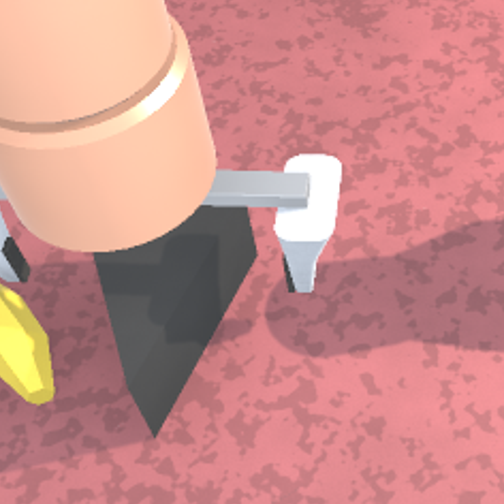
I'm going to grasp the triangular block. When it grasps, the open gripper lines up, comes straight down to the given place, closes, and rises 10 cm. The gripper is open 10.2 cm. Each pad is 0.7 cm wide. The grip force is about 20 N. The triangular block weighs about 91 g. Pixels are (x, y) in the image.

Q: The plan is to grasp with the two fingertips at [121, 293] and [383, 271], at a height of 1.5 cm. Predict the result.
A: A finger hits the triangular block on the way in.
